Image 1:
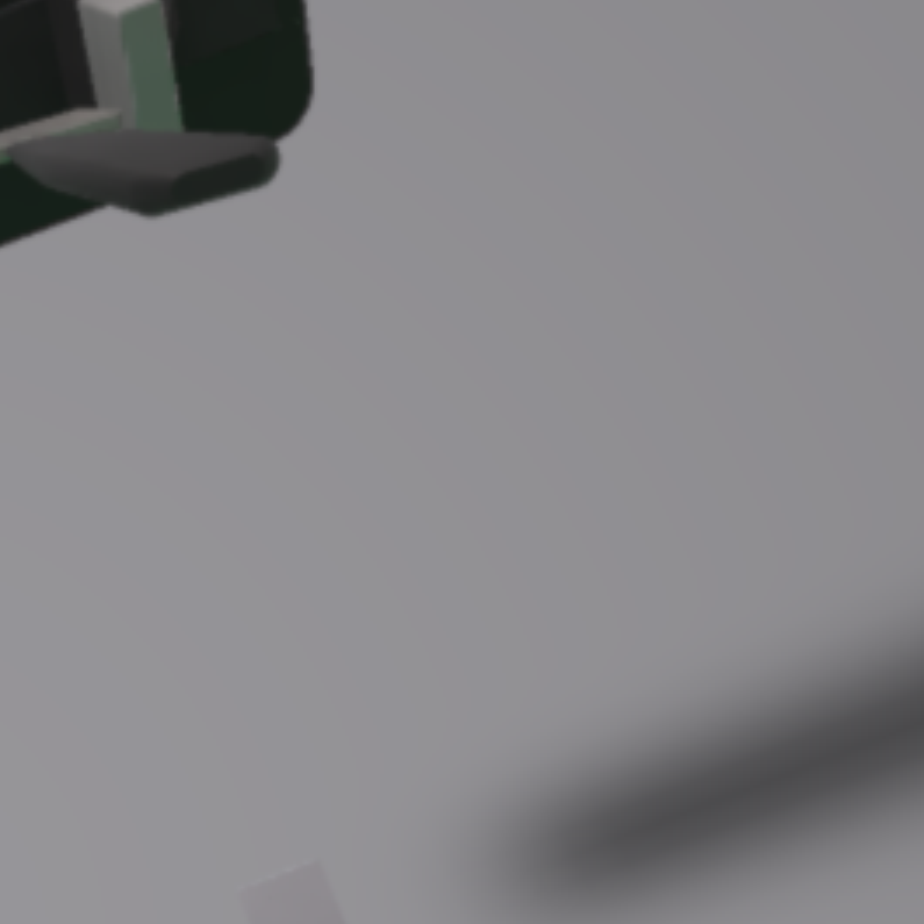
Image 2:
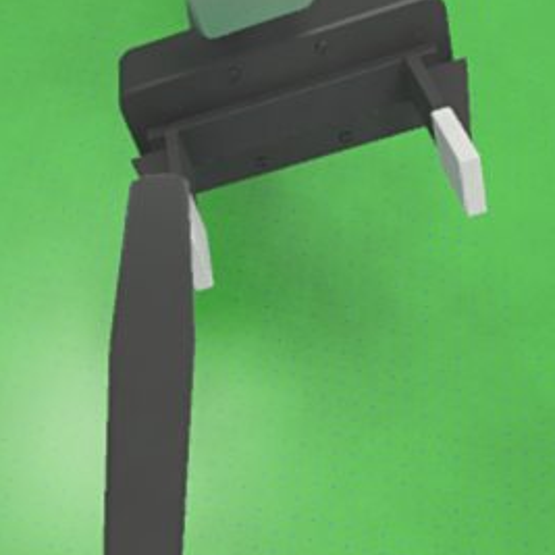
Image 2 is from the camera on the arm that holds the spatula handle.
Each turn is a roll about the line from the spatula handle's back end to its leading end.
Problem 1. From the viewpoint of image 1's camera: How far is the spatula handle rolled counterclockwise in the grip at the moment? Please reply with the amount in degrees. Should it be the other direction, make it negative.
-5

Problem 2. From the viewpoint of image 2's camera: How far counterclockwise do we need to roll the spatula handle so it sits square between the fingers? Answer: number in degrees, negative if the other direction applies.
-5

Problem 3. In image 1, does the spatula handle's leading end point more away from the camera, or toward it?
Toward

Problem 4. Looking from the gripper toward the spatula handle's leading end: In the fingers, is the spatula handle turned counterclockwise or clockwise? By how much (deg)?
5° counterclockwise
